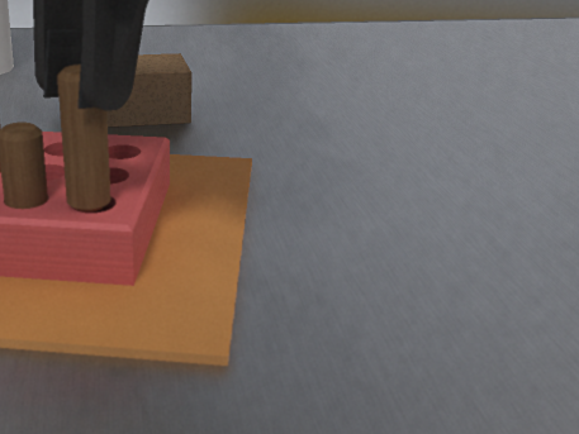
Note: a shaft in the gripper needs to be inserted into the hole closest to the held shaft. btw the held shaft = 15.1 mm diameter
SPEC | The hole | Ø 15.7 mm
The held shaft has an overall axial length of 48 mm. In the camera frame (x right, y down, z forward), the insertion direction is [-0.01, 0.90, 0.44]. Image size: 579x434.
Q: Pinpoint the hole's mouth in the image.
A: (93, 203)
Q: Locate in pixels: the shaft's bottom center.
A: (89, 204)
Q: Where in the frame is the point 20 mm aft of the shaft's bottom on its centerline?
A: (85, 151)
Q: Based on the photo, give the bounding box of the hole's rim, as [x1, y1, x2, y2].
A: [71, 193, 116, 213]
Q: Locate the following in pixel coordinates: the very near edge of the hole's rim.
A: (94, 213)
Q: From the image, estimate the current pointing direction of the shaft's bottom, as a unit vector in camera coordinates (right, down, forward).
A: [-0.01, 0.90, 0.44]
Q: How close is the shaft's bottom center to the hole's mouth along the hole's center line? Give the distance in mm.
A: 0.2 mm
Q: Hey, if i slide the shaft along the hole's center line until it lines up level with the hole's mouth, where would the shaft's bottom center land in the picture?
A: (89, 205)
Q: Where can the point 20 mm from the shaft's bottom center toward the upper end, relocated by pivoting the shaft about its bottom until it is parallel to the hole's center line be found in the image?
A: (85, 151)
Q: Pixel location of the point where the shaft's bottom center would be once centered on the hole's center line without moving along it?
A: (93, 202)
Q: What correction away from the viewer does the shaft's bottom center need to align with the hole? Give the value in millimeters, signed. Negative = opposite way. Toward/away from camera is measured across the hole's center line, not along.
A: 1.5
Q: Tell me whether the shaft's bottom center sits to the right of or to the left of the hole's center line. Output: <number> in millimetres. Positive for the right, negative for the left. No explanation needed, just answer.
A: -1.6
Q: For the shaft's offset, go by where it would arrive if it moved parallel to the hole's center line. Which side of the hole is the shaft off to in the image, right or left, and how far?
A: Left, 1.6 mm
